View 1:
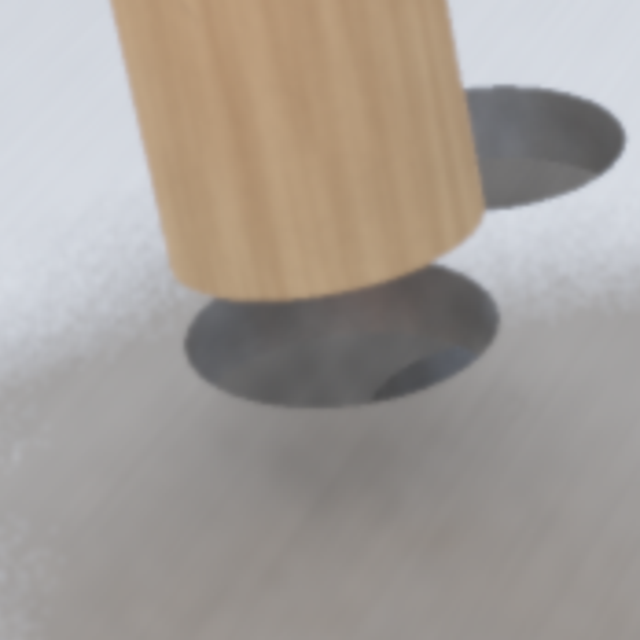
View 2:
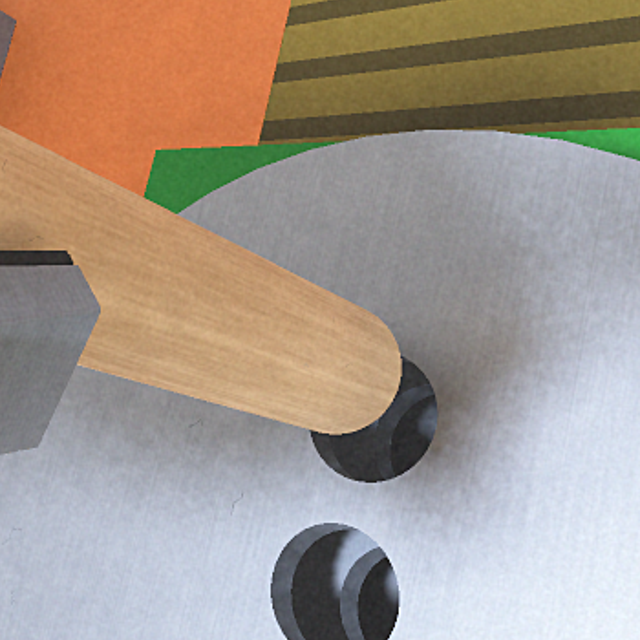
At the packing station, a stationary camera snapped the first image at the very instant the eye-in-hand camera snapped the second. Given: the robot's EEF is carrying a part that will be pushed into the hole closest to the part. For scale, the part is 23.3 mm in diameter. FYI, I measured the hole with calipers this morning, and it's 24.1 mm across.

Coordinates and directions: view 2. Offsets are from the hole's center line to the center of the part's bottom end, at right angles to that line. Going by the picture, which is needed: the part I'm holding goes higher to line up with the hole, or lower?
lower
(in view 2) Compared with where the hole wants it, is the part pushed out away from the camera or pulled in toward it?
Pushed out
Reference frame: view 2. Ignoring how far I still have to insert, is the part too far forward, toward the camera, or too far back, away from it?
It's too far back.
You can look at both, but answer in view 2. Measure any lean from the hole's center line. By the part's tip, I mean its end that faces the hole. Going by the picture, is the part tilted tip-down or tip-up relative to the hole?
tip-up
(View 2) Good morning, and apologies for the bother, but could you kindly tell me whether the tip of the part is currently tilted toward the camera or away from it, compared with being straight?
Away
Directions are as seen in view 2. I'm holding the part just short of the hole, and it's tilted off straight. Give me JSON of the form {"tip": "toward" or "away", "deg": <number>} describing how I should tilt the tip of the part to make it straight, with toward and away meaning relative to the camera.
{"tip": "toward", "deg": 8}
